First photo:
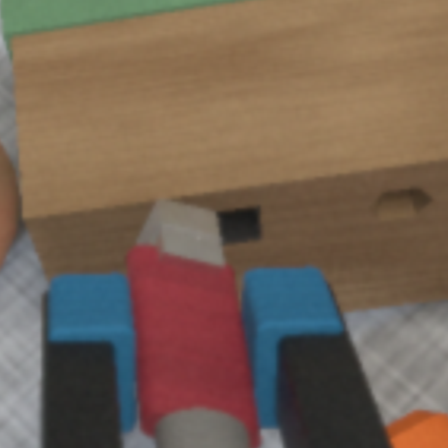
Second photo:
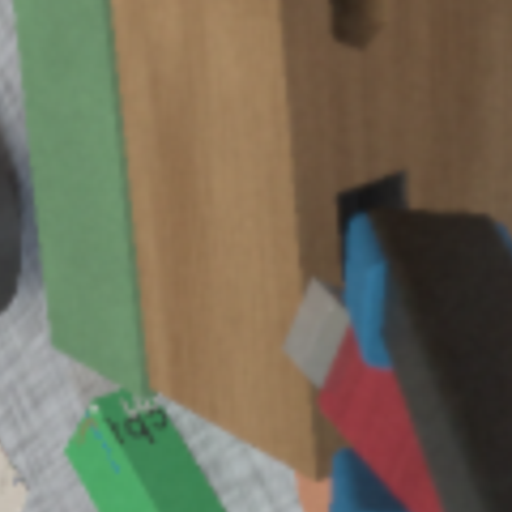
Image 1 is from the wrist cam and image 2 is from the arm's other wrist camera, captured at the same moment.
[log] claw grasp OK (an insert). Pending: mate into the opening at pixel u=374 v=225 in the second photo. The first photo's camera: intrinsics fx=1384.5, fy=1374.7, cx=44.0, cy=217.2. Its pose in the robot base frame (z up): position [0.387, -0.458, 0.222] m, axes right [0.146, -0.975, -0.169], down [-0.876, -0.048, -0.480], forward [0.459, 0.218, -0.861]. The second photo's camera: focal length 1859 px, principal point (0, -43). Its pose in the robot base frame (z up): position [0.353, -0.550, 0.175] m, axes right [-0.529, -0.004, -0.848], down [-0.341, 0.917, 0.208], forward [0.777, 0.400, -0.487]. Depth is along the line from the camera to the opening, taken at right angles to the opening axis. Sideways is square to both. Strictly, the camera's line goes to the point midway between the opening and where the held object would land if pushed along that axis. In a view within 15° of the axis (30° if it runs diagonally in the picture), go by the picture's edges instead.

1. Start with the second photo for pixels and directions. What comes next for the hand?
Tilt the insert's rear end 10° toward the top of the picture and 16° further from the camera, pivoting on its tip. Turn it 29° anticlockwise, as seen from its rear end. Shift the insert 11.8 mm toward the top of the picture and 5.5 mm further from the camera. Then guide it straight in.
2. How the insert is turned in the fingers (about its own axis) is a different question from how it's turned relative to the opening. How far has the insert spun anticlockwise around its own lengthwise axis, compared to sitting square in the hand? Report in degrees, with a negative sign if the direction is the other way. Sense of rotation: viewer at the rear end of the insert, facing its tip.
-21
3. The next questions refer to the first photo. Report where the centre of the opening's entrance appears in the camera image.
(224, 228)
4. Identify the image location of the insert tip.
(175, 225)
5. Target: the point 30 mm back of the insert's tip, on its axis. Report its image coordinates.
(195, 391)
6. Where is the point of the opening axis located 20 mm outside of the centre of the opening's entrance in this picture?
(243, 354)
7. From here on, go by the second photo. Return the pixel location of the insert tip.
(329, 323)
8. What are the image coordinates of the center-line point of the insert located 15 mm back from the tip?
(387, 380)
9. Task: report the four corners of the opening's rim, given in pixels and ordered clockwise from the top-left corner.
(338, 196), (403, 173), (408, 252), (344, 277)
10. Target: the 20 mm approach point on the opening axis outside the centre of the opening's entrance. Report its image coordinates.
(508, 275)
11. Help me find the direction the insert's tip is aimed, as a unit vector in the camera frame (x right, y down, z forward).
[-0.22, -0.19, 0.96]
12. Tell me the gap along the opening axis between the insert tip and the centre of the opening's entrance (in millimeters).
4.5 mm
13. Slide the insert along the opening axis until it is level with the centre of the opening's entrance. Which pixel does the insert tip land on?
(301, 310)
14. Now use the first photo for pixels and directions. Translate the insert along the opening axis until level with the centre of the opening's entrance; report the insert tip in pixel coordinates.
(171, 197)
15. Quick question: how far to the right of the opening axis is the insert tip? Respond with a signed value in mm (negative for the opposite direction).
-6.8
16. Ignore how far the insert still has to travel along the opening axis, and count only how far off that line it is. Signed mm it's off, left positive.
6.8 mm
